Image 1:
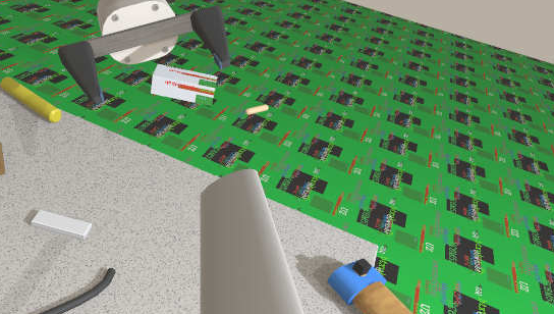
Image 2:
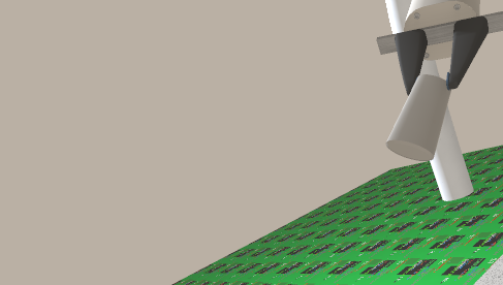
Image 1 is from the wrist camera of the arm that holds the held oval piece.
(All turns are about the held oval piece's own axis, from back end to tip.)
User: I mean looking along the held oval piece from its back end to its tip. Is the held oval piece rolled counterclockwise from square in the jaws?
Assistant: Yes

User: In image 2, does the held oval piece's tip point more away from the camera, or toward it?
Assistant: Toward
